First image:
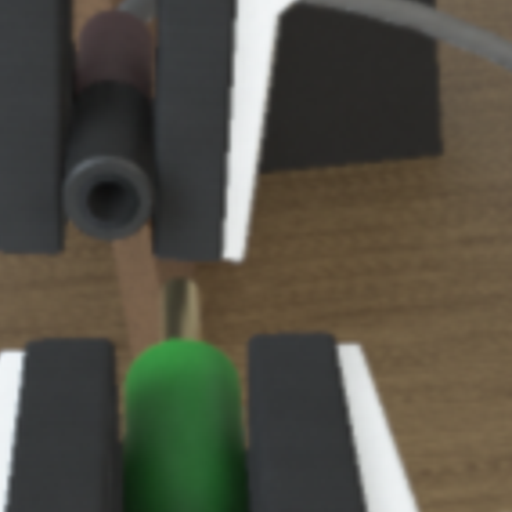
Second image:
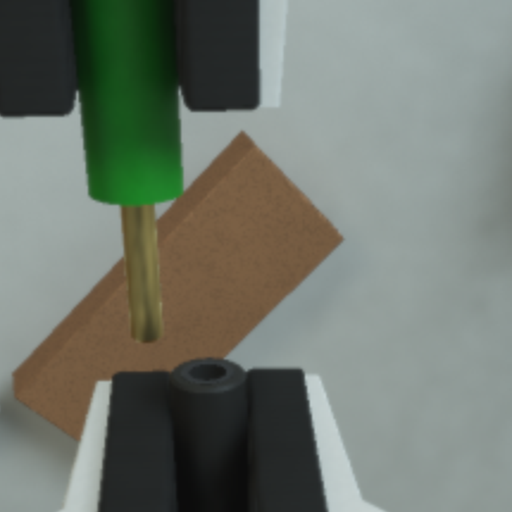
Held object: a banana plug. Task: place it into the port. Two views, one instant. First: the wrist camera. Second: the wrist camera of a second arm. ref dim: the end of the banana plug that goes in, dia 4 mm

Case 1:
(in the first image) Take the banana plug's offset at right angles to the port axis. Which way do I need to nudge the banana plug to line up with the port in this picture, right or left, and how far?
Left, 7.1 mm
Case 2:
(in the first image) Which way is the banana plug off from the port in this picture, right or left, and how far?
Right, 7.1 mm
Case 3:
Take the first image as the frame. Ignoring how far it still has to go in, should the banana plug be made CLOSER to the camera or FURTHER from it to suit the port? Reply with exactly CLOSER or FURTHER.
CLOSER
